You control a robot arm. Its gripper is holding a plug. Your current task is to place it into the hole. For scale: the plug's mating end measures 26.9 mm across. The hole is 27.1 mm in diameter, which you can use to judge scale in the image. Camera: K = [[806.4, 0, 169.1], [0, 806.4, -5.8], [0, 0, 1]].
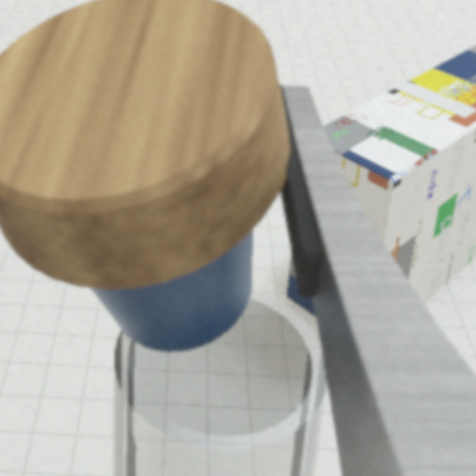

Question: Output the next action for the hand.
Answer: Tilt the plug's rear end 13° to the right and 15° further from the camera, pivoting on its bottom. Move the plug 6 mm to the right and 1 mm nearer to the camera. Then slide it straight in.
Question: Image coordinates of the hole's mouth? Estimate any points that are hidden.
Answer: (220, 356)
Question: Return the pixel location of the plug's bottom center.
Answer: (180, 284)
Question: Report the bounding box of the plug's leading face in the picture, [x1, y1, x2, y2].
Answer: [110, 225, 252, 352]
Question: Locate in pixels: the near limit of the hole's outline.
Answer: (217, 435)
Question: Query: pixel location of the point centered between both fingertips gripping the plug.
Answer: (134, 100)
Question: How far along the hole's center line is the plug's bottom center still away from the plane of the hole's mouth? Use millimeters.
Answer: 12 mm
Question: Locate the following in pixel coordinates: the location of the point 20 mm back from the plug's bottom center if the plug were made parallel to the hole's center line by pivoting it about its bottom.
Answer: (186, 164)
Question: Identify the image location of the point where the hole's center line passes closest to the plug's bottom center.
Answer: (224, 291)
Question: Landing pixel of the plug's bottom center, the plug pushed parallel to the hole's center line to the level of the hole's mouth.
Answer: (177, 349)
